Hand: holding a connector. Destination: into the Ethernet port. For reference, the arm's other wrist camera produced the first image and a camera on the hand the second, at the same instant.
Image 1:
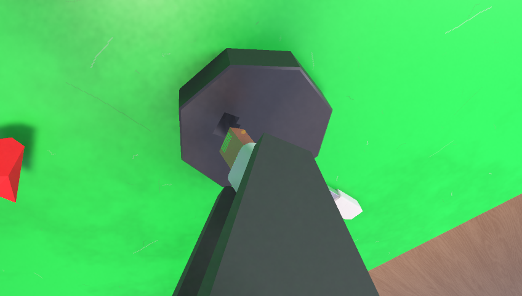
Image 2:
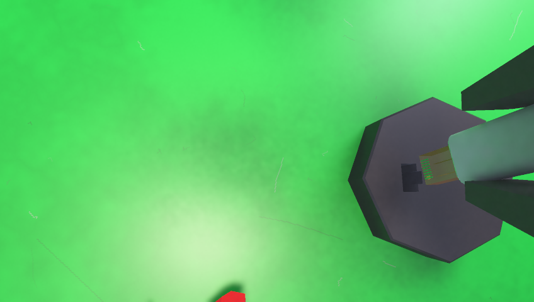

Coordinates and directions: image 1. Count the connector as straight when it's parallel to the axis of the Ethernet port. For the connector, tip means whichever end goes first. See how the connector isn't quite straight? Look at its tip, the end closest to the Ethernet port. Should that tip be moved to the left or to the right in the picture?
Right
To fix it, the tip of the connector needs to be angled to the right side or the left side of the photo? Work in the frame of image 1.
It needs to be angled to the right side.
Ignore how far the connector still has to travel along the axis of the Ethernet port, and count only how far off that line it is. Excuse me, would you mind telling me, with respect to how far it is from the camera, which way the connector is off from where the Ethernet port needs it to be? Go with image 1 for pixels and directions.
Too near the camera
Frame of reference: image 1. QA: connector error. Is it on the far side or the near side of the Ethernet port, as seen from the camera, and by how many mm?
Near side, 2 mm
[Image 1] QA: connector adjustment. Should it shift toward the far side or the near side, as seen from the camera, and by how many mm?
Far side, 2 mm
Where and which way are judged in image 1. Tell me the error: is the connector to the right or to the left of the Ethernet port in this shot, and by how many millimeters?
To the right, 1 millimeter
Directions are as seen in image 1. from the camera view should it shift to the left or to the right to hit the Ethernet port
to the left
